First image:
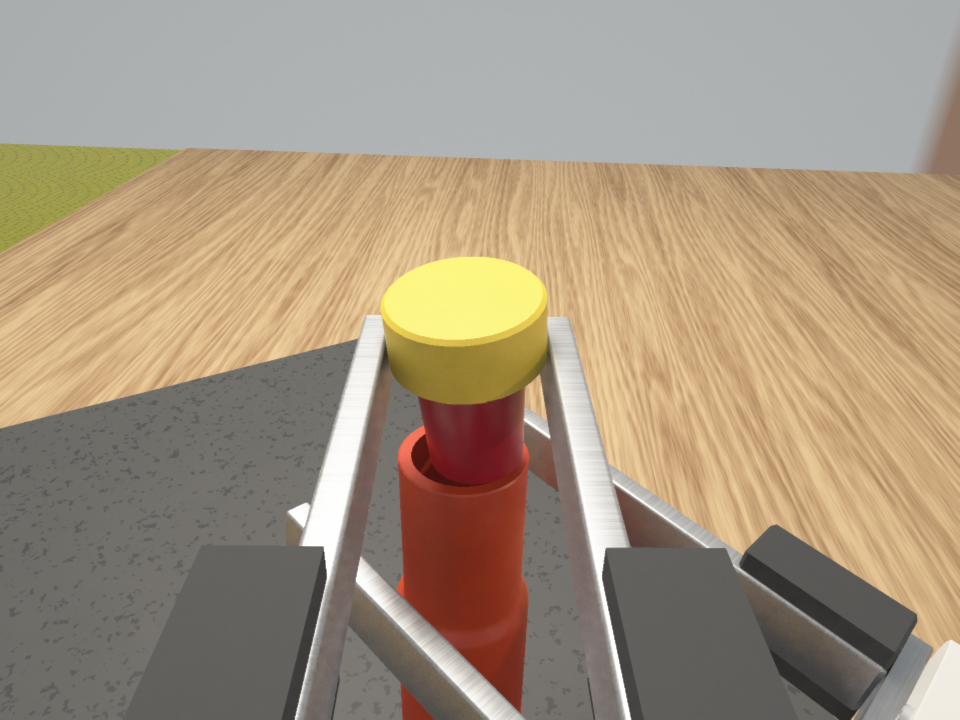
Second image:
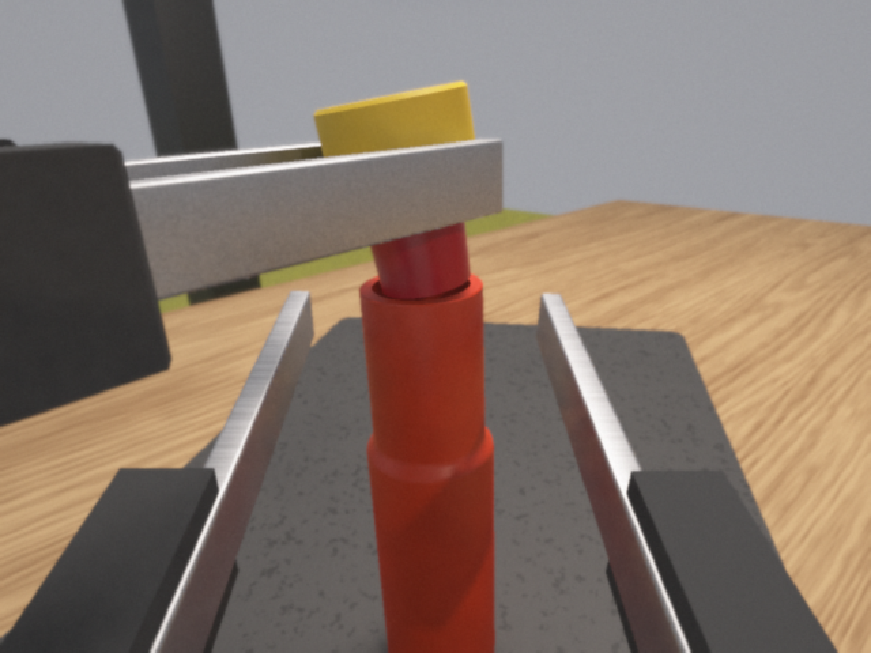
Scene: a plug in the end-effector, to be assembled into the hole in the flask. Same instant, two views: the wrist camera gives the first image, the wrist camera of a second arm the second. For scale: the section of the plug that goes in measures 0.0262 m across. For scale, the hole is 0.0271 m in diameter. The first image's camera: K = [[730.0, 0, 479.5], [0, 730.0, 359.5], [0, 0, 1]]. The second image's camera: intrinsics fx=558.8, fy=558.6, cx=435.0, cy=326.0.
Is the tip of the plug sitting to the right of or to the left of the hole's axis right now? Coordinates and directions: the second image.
right
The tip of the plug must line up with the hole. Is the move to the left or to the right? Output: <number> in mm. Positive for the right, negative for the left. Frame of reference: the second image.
-1.5
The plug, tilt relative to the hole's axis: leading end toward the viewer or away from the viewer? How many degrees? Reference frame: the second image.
away, 1°
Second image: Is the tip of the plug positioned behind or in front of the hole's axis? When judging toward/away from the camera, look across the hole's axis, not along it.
in front
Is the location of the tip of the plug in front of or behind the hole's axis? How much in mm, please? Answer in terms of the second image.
in front, 3.2 mm
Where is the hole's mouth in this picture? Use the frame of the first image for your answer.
(463, 453)
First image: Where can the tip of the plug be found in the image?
(476, 450)
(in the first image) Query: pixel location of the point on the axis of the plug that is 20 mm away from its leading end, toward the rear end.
(471, 389)
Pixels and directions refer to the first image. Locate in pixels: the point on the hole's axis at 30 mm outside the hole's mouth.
(464, 351)
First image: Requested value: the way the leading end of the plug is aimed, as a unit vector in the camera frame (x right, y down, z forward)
[0.06, 0.81, 0.59]
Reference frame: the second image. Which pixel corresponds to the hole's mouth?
(421, 284)
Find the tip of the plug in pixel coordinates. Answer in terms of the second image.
(426, 281)
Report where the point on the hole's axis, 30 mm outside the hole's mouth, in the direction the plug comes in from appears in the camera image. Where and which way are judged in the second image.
(414, 171)
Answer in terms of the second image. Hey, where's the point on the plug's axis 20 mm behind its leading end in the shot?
(411, 207)
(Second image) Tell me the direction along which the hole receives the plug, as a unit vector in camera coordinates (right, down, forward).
[0.04, 0.93, 0.37]
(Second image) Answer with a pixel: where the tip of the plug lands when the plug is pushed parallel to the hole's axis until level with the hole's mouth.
(426, 287)
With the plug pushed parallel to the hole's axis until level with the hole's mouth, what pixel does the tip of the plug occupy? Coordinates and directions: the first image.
(476, 456)
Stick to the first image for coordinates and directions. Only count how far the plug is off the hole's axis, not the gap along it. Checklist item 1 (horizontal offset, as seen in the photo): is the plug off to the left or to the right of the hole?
Right
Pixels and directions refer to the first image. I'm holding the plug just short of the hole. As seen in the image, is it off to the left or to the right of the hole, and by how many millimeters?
To the right, 3.4 mm
